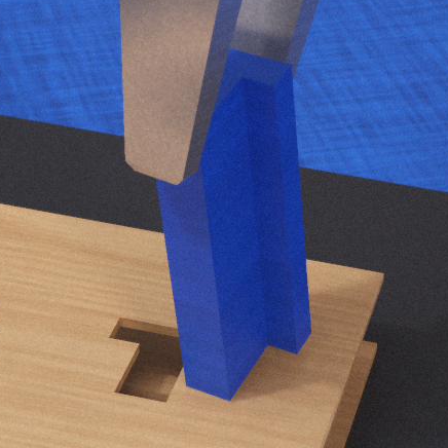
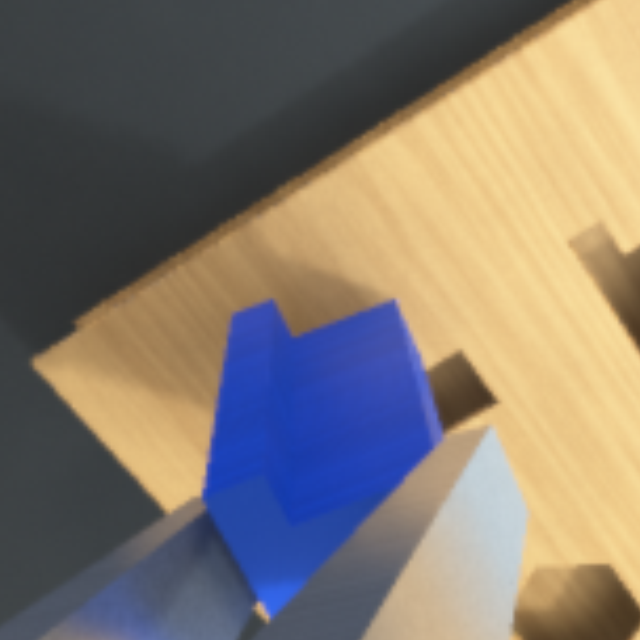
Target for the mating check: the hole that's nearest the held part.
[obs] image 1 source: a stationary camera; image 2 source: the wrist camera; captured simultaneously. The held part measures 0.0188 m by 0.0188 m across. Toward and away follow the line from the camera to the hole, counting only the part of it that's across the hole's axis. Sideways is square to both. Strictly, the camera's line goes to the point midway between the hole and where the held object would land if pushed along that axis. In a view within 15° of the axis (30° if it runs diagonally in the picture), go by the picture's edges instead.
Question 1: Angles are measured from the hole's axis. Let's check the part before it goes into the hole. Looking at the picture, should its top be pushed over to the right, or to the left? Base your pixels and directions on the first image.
Right
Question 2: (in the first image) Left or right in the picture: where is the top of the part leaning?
Left
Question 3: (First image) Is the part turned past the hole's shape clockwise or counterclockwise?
clockwise
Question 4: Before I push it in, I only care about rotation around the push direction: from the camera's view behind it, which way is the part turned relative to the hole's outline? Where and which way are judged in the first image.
Clockwise
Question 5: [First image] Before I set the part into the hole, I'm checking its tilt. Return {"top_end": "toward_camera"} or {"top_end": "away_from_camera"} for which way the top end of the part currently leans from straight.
{"top_end": "toward_camera"}
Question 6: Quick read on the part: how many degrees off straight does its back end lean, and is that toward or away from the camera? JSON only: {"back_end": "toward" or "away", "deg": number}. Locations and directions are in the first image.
{"back_end": "toward", "deg": 9.3}
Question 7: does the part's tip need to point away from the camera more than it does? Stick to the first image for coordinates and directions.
no
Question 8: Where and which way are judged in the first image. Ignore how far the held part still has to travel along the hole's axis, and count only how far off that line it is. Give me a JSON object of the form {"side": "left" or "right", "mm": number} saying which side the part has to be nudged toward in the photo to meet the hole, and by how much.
{"side": "left", "mm": 12.7}
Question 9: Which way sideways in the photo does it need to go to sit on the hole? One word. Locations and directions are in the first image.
left
